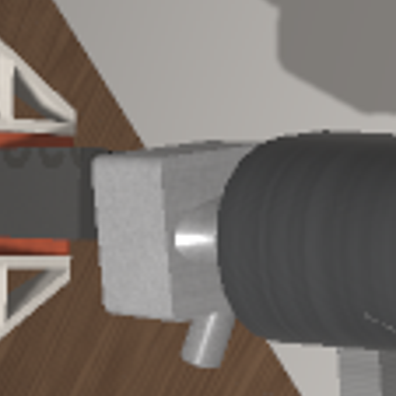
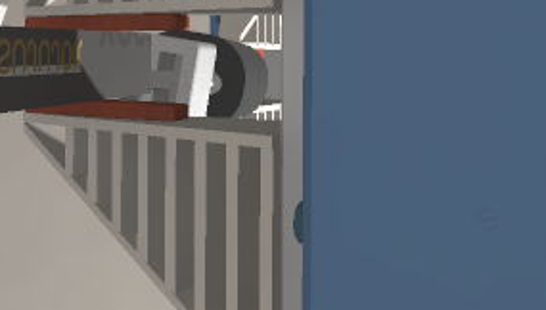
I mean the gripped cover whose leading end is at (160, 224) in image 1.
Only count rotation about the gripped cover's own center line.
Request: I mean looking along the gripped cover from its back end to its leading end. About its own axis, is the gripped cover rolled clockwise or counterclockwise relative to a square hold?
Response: Counterclockwise
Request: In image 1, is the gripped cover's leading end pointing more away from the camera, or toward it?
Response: Away
